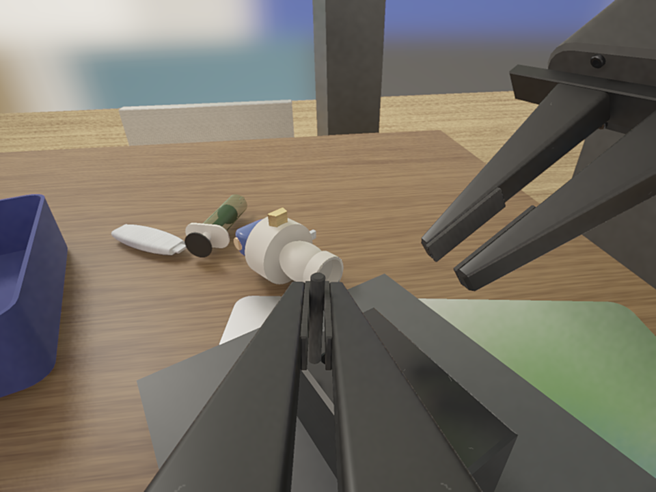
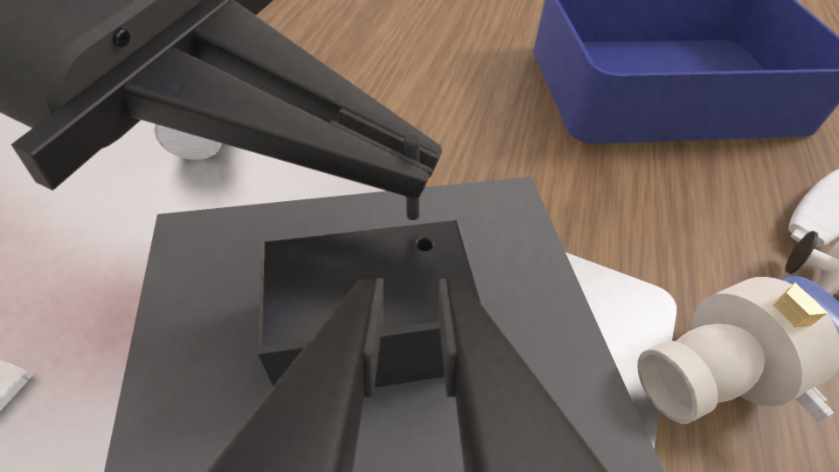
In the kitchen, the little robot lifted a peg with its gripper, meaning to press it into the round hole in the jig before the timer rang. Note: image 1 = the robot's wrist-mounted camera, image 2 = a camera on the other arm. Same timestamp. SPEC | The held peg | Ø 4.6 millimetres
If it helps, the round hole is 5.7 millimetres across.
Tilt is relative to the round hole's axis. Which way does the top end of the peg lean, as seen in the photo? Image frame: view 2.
Left

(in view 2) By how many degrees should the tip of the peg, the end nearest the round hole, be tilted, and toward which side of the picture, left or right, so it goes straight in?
2° to the left

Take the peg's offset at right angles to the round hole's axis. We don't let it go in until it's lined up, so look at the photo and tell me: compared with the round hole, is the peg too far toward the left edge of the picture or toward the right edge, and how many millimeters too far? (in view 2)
Toward the left edge, 4.6 mm

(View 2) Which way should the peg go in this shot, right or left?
It should go right.

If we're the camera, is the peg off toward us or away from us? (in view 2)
away from us

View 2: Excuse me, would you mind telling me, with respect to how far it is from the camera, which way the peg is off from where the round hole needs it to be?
Too far from the camera

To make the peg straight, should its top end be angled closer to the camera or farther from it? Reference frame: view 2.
It should be angled farther from the camera.
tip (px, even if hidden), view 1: [314, 359]
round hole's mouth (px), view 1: [328, 358]
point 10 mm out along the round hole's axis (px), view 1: [328, 338]
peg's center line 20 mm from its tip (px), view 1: [316, 317]
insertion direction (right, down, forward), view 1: [0.02, 0.85, 0.53]
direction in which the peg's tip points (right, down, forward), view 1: [-0.05, 0.84, 0.54]
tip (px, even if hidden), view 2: [413, 216]
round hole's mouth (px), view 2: [424, 244]
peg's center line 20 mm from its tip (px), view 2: [412, 177]
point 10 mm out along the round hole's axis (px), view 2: [425, 225]
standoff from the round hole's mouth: 6.7 mm
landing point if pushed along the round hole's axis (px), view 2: [412, 228]
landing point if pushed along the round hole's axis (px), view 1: [315, 372]

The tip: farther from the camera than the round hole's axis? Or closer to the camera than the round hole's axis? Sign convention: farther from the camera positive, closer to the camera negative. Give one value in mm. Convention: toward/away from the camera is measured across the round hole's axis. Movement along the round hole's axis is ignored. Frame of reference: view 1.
-6.4

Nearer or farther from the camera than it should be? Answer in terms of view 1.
nearer
